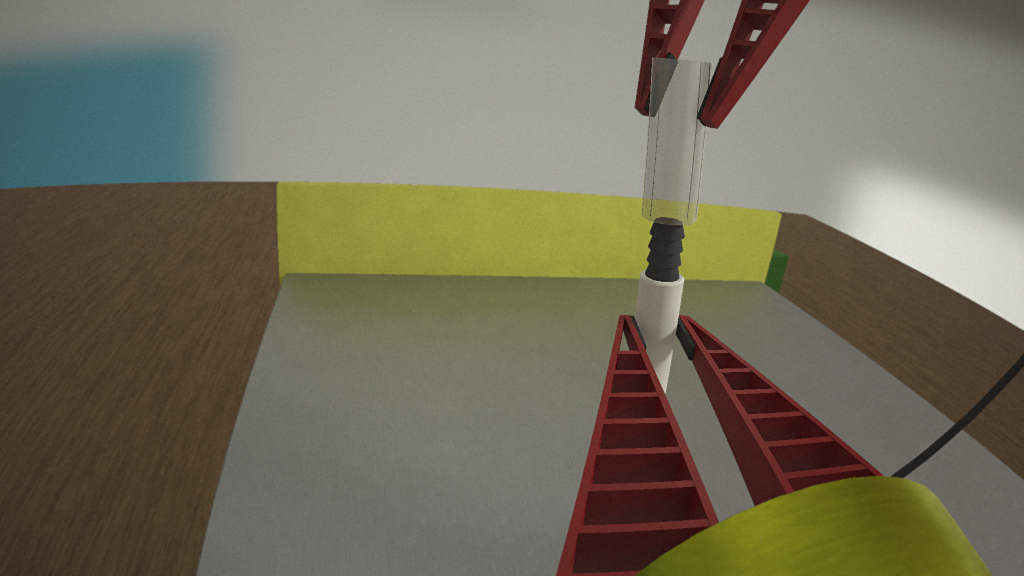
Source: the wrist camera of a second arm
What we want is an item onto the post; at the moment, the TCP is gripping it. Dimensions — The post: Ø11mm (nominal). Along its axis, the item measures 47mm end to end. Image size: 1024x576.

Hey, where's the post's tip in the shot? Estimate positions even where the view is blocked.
[668, 221]

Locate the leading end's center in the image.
[668, 217]

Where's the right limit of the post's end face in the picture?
[682, 223]

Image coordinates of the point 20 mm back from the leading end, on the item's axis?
[675, 151]

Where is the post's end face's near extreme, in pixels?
[668, 225]

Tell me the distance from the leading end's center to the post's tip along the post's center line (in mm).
1.2

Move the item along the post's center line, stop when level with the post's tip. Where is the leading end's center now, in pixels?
[668, 221]

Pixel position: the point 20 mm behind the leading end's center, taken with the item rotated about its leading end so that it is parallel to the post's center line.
[675, 151]

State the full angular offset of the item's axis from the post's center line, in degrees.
0
